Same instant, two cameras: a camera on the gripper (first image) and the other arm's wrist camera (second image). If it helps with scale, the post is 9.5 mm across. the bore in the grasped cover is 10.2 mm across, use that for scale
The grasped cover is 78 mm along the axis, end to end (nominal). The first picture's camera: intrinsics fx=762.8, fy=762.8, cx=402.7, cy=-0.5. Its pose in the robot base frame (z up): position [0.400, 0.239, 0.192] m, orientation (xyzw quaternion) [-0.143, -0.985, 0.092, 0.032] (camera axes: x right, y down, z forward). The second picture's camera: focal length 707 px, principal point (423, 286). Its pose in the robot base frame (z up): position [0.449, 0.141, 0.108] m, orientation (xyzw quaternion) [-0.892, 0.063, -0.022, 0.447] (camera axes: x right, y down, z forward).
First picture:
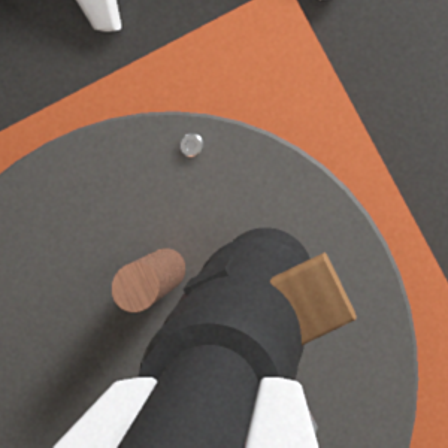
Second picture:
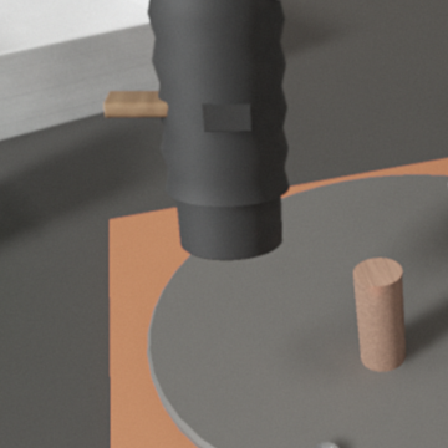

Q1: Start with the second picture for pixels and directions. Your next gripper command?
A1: Swing the grasped cover's rear end 6 degrees left and 11 degrees towards the camera, pivoting on its leading end. Move the grasped cover 26.2 mm right and 6.6 mm towards the camera. Then push it straight on.
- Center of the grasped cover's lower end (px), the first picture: (265, 274)
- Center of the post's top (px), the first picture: (135, 287)
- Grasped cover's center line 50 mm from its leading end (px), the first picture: (195, 423)
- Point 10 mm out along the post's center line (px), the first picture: (119, 296)
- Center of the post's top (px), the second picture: (377, 271)
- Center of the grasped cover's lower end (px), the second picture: (232, 241)
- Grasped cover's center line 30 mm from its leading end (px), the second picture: (221, 77)
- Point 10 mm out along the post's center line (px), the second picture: (374, 227)
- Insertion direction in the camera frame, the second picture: [0.02, 0.80, 0.60]
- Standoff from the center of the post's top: 6.7 mm
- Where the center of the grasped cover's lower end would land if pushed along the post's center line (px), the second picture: (238, 270)
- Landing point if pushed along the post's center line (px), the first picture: (270, 269)
